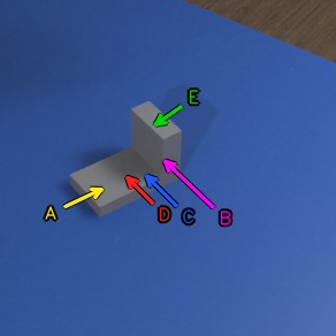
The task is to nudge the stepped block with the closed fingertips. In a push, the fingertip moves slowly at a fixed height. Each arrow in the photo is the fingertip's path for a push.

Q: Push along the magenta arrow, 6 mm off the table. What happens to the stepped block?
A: It slides, and turns counterclockwise by about 30° (seen from above).
